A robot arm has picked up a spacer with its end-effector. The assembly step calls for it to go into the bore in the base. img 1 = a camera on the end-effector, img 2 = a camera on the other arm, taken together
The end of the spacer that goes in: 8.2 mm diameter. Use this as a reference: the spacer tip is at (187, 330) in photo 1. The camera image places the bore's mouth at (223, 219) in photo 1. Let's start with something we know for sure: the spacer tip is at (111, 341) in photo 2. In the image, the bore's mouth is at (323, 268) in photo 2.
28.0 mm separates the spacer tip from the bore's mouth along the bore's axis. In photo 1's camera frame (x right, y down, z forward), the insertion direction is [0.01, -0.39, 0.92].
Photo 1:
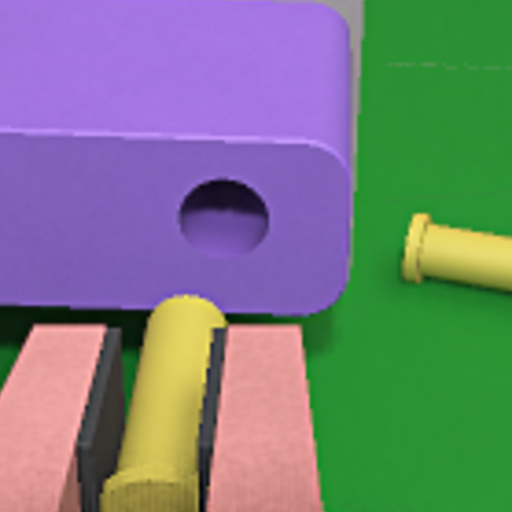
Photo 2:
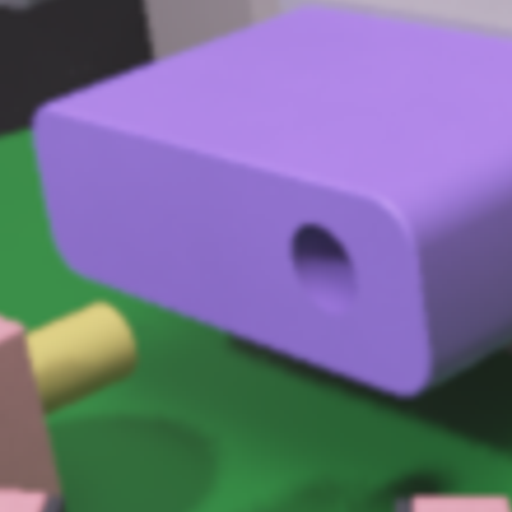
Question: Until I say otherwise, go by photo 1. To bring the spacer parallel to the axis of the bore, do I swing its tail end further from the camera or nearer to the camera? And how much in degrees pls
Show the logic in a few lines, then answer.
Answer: Tip at (187, 330)
20 mm back along its center line: (167, 450)
If it were straight, that would be at (165, 456)
The difference has a component of 5.6 px nearer to the camera
At about 9.22 px/mm, that's 5.6 / 9.22 = 0.6 mm
Its tail end leans asin(0.6 / 20) = 2° that way, so its tip points further from the camera
=> 2° further

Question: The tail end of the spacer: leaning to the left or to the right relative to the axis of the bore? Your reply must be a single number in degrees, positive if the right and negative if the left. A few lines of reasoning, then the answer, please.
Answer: Tip at (187, 330)
20 mm back along its center line: (167, 450)
If it were straight, that would be at (165, 456)
The difference has a component of 1.7 px to the right
At about 11.34 px/mm, that's 1.7 / 11.34 = 0.1 mm
Its tail end leans asin(0.1 / 20) = 0° that way
=> 0

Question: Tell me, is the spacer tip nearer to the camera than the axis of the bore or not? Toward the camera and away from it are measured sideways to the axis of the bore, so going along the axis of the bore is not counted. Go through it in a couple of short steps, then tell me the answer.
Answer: Photo 1: tip at (187, 330), bore at (223, 219)
Photo 2: tip at (111, 341), bore at (323, 268)
Let g be the gap along the axis, d the offset away from photo 1's camera, and s the offset to the right in photo 1
s ≈ -1.9 mm
In photo 1 it looks 11.6 mm out along the axis: 0.49 g + 0.87 d + 0.01 s = 11.6
In photo 2 it looks 22.9 mm out along the axis: 0.81 g + 0.35 d - 0.46 s = 22.9
Solving: g = 28.3 mm, d = -2.6 mm
=> Yes
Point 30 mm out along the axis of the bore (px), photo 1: (201, 363)
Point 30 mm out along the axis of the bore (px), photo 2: (109, 374)
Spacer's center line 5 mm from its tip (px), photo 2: (73, 359)
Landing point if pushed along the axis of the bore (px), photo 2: (310, 244)
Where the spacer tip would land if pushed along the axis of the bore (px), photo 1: (210, 200)
